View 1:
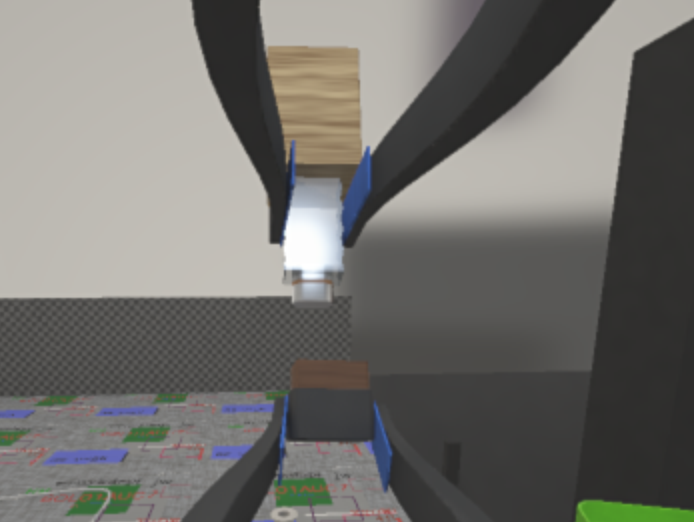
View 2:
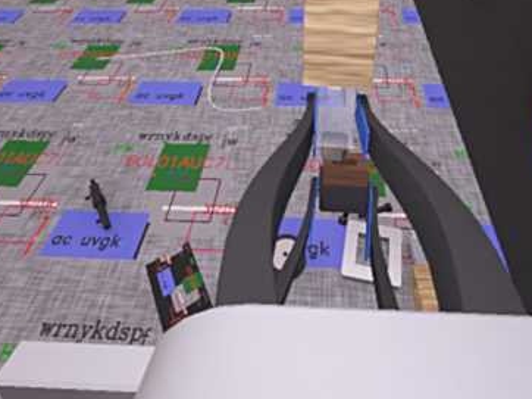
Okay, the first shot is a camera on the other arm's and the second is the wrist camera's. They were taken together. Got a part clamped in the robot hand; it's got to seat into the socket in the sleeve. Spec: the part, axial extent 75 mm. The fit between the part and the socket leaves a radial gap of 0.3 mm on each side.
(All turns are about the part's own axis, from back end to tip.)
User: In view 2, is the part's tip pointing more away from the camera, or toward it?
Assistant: Away
